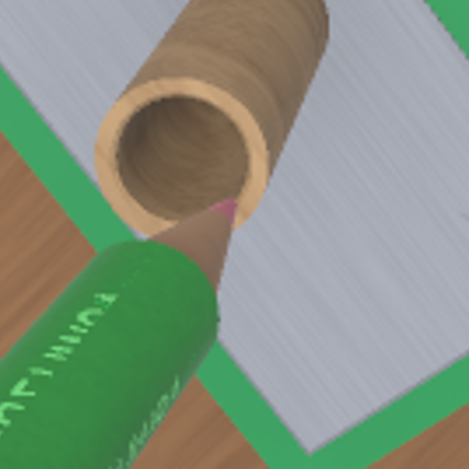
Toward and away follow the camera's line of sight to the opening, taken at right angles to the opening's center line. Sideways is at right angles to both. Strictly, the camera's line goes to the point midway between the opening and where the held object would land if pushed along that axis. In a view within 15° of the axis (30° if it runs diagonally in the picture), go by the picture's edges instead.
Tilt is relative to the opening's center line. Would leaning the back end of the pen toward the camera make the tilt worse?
No
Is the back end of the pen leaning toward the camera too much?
No
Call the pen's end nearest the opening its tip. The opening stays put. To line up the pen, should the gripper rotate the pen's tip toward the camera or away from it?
Rotate the tip 4° away from the camera.
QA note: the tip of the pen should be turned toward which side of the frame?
Left
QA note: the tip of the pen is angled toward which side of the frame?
Right
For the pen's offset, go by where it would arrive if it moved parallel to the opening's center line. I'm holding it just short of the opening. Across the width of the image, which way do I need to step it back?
To the left.
